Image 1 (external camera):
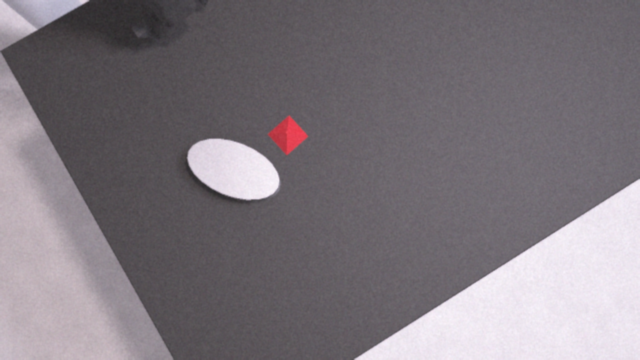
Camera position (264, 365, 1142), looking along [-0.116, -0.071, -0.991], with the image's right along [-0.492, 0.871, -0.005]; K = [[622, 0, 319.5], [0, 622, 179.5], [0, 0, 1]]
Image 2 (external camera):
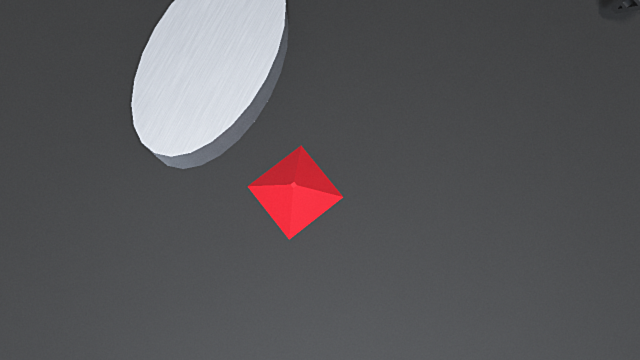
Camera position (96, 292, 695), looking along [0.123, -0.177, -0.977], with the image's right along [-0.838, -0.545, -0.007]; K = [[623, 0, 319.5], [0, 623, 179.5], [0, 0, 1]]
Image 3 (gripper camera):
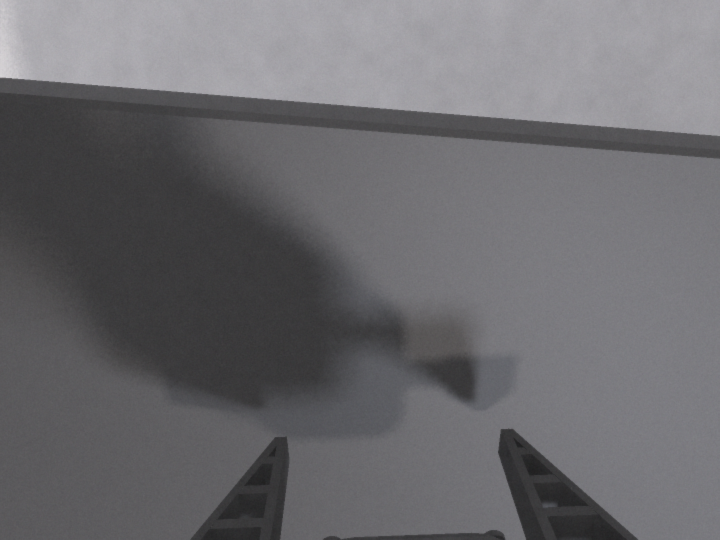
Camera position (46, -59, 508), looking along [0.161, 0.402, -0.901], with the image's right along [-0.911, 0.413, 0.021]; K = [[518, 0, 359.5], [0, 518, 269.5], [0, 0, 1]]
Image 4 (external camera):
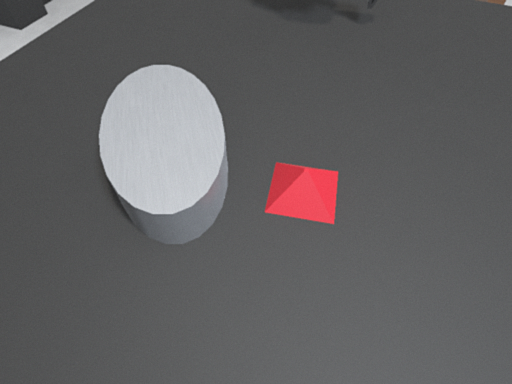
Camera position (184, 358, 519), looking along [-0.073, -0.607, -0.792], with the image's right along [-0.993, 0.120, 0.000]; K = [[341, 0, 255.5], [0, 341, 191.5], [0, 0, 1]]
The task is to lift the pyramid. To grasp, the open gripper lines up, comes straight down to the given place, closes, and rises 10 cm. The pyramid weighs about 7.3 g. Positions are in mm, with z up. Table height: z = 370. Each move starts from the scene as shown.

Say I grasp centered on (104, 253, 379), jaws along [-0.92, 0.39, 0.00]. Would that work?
No.

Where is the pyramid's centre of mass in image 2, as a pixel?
(294, 189)

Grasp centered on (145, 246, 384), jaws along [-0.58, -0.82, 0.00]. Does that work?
No.
